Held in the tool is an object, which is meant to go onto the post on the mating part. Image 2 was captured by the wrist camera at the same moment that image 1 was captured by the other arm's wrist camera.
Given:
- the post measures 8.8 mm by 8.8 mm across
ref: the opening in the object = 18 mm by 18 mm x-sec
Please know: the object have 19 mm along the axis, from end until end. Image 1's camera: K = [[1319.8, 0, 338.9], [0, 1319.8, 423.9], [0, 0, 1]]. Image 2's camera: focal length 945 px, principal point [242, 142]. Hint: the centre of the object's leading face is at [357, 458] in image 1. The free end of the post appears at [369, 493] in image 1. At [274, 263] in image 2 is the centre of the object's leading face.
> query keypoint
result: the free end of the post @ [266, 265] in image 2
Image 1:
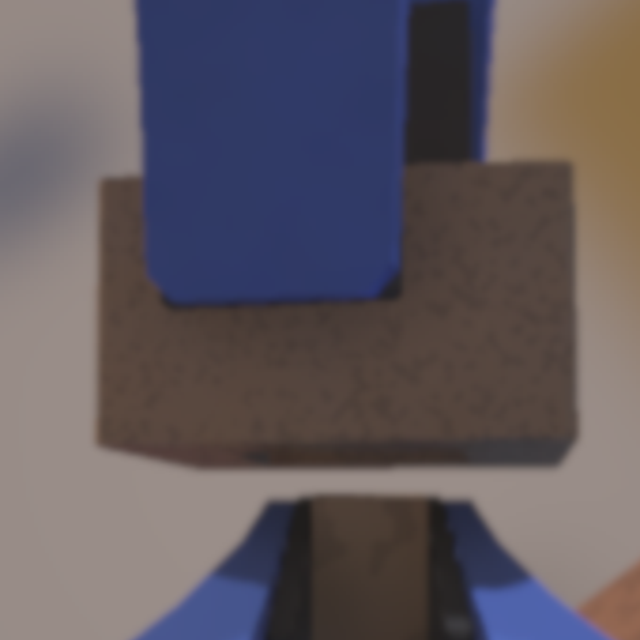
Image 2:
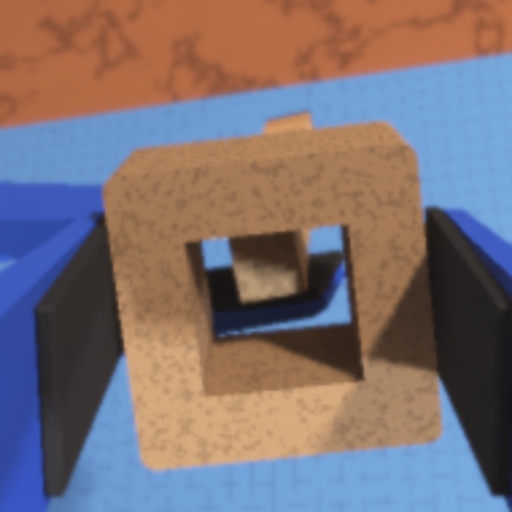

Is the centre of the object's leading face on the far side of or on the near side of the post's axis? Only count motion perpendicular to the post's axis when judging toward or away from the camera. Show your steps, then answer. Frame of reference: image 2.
Image 2: leading end at [274, 263], post at [266, 265]
Image 1: leading end at [357, 458], post at [369, 493]
Let g be the gap along the axis, d the offset away from image 2's camera, and s the offset to the right in image 2
s ≈ 0.9 mm
In image 2 it looks -0.5 mm out along the axis: 0.3 g + 0.95 d - 0.01 s = -0.5
In image 1 it looks 2.8 mm out along the axis: 1.0 g - 0.01 d + 0.02 s = 2.8
Solving: g = 2.8 mm, d = -1.4 mm
Final answer: Near side

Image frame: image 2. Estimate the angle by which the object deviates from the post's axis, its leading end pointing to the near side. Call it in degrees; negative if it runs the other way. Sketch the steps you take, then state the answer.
Leading end at [274, 263]
10 mm back along its center line: [274, 286]
If it were straight, that would be at [270, 287]
The difference has a component of 1.7 px to the near side
At about 8.01 px/mm, that's 1.7 / 8.01 = 0.2 mm
Its rear end leans asin(0.2 / 10) = 1° that way, so its leading end points to the far side
Final answer: -1

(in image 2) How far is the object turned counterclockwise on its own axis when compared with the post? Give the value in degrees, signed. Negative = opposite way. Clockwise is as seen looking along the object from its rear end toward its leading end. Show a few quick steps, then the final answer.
Across its leading end, its midline runs from [144, 277] to [405, 249]
Matched to the post, that would run from [147, 290] to [403, 235]
So it's rolled about 6° clockwise
Final answer: -6

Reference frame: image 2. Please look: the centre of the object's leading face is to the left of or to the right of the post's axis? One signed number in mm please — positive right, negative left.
0.9

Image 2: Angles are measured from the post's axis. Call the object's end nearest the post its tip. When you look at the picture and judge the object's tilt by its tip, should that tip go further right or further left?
The tip should go further right.

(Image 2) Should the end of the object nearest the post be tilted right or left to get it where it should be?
right

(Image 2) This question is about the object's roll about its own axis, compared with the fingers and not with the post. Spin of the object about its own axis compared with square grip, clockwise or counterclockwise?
Counterclockwise
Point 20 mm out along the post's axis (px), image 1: [368, 245]
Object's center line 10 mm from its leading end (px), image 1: [356, 337]
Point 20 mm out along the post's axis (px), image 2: [256, 318]
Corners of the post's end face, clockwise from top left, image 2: [227, 240], [292, 227], [306, 290], [242, 303]
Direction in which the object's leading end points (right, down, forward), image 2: [0.03, -0.15, 0.99]
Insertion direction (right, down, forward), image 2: [0.08, -0.16, 0.98]
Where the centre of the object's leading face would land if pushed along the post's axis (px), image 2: [275, 257]
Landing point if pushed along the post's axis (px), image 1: [357, 493]
